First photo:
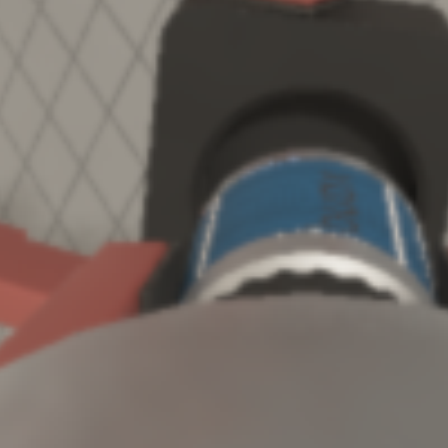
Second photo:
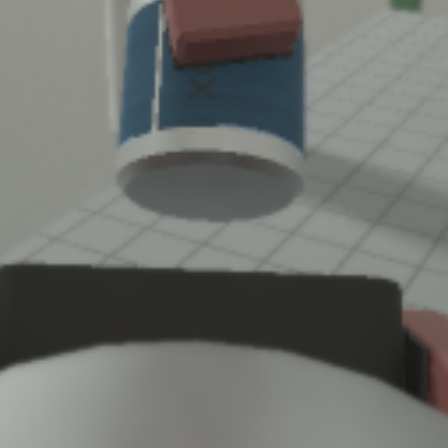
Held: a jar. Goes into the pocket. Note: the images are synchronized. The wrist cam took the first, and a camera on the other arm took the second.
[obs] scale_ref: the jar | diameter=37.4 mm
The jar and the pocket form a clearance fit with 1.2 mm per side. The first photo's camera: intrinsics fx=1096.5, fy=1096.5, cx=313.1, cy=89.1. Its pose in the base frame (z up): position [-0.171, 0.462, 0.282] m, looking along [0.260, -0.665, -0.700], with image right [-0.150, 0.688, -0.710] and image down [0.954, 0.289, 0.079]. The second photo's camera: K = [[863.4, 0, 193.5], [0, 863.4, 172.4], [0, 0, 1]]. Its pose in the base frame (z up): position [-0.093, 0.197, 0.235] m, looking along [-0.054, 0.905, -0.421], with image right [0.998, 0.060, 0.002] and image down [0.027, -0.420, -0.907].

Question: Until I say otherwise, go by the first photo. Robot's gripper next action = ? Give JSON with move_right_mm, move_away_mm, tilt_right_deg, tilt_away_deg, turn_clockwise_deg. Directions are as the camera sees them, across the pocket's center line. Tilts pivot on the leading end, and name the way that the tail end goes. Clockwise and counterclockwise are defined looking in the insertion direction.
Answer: {"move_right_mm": 0.1, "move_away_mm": -0.4, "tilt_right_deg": 0, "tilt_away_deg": 0, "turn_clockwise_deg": 0}
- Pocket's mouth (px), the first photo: (309, 201)
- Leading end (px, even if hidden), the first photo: (308, 253)
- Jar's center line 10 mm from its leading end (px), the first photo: (308, 280)
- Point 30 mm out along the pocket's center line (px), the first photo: (309, 270)
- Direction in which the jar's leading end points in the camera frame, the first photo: [0.00, -0.26, 0.96]
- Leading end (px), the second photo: (209, 195)
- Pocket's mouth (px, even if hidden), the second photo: (202, 310)
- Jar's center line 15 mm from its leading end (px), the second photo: (212, 126)
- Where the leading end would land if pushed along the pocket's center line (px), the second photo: (204, 310)
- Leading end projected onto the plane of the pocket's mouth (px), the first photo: (309, 202)
